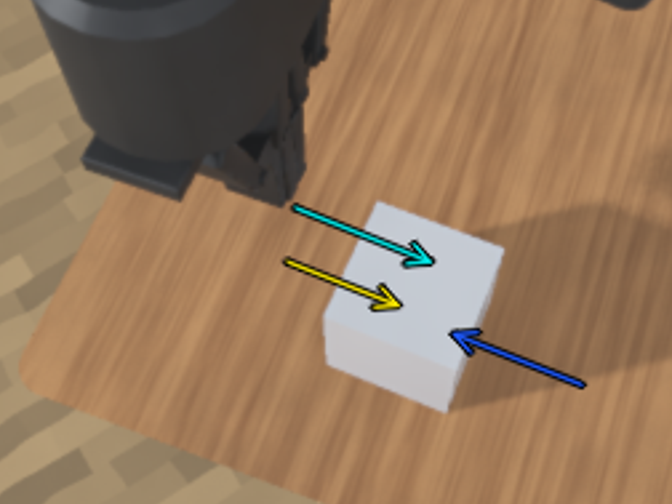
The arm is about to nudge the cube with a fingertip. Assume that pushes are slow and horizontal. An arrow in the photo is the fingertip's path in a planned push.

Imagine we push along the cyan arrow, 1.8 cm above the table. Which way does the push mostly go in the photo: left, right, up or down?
right

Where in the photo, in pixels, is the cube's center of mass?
[412, 308]

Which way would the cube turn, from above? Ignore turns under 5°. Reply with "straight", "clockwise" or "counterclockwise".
clockwise
